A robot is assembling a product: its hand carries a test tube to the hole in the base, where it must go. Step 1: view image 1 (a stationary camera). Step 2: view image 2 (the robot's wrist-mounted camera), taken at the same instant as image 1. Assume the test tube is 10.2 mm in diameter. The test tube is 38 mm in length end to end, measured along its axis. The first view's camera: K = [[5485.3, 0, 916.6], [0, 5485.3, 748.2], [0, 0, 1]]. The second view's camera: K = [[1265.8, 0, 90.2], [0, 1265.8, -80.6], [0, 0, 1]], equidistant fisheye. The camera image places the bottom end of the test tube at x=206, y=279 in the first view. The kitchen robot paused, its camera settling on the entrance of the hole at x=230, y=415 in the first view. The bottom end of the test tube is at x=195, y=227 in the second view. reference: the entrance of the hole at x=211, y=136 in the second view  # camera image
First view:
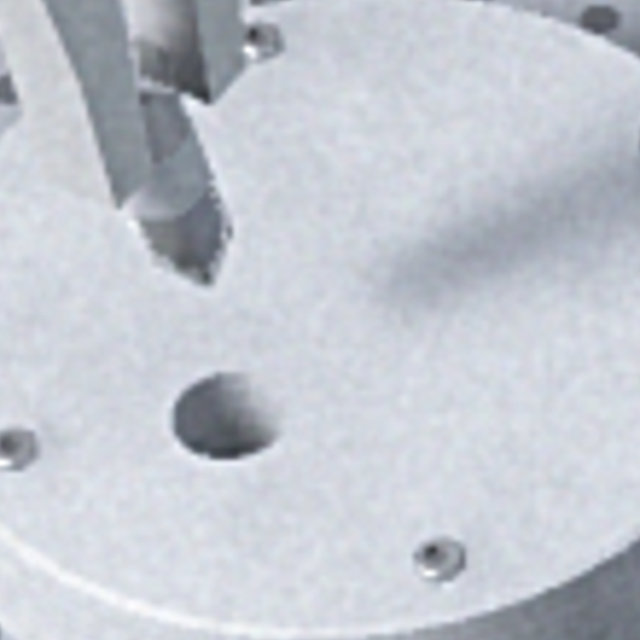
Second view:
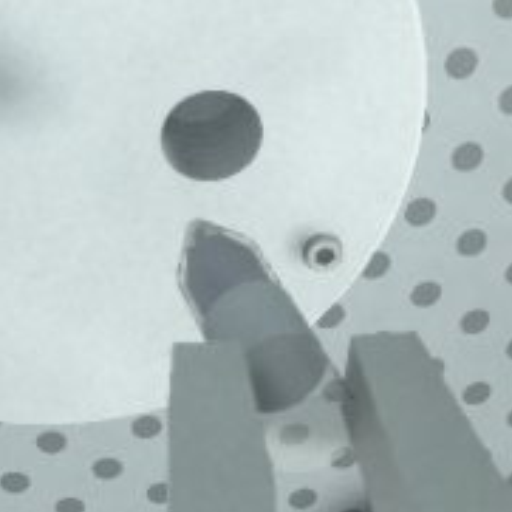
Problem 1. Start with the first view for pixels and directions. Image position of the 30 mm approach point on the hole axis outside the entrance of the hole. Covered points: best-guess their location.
x=197, y=228
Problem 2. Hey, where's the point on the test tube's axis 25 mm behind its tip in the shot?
x=150, y=148
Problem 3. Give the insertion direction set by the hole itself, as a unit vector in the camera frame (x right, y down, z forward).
[0.02, 0.62, 0.78]
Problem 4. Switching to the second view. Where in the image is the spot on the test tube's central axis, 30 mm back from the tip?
x=283, y=382
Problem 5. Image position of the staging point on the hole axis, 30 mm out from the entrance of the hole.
x=245, y=263
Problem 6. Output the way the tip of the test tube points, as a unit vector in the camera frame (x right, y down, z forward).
[-0.22, -0.31, 0.92]
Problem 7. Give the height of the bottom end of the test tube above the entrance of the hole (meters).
0.017 m
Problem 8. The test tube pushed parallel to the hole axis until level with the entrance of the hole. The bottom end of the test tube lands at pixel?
x=181, y=159
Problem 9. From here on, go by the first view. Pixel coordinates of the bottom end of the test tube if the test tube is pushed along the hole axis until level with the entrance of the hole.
x=224, y=382
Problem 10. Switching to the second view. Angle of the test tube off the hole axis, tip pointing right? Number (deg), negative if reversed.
-10
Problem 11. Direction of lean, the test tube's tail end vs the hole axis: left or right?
right
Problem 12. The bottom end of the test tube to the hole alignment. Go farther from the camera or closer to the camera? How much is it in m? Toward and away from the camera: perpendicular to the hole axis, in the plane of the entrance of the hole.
closer, 0.002 m
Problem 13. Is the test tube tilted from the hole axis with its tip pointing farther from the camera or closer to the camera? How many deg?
closer, 3°
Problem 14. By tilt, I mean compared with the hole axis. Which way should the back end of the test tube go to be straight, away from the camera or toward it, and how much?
Toward the camera, 3 degrees.
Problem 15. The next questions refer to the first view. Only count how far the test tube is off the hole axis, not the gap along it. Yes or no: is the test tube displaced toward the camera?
No
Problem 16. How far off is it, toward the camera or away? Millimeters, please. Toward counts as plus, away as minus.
-5 mm
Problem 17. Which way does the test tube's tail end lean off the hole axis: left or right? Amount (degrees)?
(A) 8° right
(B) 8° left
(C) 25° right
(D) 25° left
B
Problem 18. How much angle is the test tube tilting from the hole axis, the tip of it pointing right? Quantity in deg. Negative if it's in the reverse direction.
8
